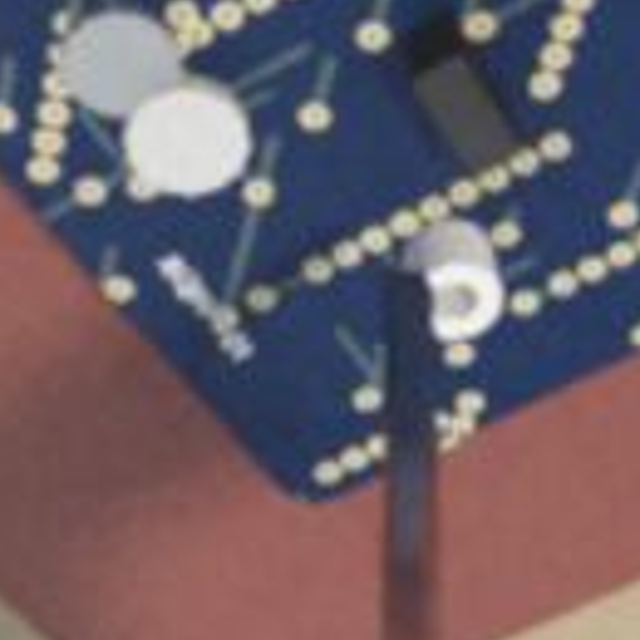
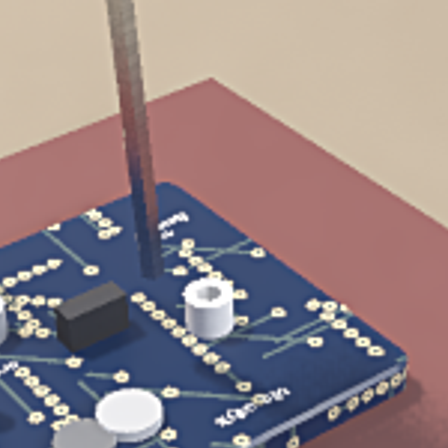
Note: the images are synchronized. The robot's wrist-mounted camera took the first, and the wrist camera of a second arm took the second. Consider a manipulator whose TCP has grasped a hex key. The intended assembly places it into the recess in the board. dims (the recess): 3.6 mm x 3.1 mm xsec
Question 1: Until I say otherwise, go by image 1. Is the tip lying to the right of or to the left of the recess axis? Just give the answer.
Left
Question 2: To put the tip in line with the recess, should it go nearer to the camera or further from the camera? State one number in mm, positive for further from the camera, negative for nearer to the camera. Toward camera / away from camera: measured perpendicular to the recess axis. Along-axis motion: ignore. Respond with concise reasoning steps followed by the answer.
Image 1: tip at [410, 287], recess at [456, 301]
Image 2: tip at [153, 272], recess at [208, 293]
Let g be the gap along the axis, d the offset away from image 1's camera, and s the offset to the right in image 1
s ≈ -2.7 mm
In image 1 it looks -1.4 mm out along the axis: 0.64 g + 0.77 d + 0.01 s = -1.4
In image 2 it looks -6.5 mm across the axis (right is positive): 0.97 d - 0.24 s = -6.5
Solving: g = 6.7 mm, d = -7.4 mm
Final answer: 7.4
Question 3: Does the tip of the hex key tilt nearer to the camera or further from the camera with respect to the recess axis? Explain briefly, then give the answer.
If it were straight, the hex key would be seen about 40° from end-on
It's seen about 36° from end-on
Its rear end leans 40 - 36 = 4° nearer to the camera, so its tip points further from the camera
Final answer: Further
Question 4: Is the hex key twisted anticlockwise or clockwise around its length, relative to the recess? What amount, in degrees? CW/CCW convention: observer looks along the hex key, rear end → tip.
Unclear from this view: probably between 8° clockwise and 20° anticlockwise. A closer look or another angle would help.
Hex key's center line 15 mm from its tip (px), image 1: [411, 444]
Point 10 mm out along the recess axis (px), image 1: [475, 402]
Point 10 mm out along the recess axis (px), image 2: [205, 226]
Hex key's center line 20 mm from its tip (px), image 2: [136, 139]
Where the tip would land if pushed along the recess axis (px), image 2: [156, 317]
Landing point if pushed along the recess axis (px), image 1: [399, 221]
